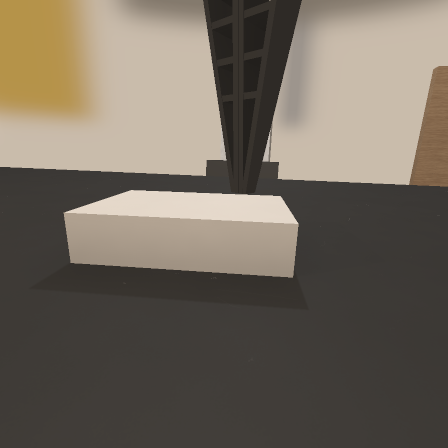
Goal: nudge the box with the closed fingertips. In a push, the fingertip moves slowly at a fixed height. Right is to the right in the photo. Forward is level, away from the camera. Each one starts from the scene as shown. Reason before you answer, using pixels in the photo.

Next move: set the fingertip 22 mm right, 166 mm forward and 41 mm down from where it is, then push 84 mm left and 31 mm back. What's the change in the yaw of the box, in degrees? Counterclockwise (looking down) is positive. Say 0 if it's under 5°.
Center of mass: (193, 223)
Path: (252, 208) to (159, 213)
Looking along the push, its line passes 37 mm right of the center of mass.
Pushing on the right turns it counterclockwise.
Answer: 16

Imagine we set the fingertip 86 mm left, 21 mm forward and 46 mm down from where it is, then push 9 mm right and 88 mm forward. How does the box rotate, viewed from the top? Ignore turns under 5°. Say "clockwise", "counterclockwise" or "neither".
Center of mass: (193, 223)
Path: (48, 279) to (131, 226)
Looking along the push, its line passes 49 mm left of the center of mass.
Pushing on the left turns it clockwise.
Answer: clockwise
